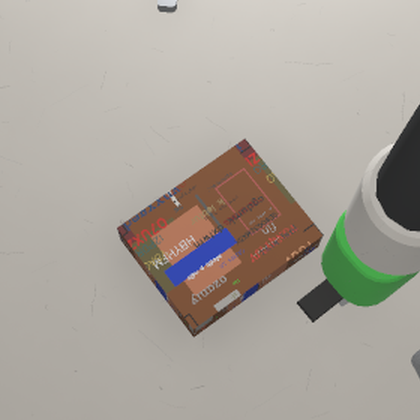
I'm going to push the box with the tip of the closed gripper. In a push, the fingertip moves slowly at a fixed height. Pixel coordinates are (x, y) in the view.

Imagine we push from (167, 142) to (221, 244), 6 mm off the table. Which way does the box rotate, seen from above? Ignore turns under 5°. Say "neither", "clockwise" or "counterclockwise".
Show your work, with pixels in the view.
In the view, it goes mostly down.
The center of mass is at (219, 237).
The push's line passes through the center of mass.
Pushing down, through the center of mass, slides it with almost no turn.
Answer: neither
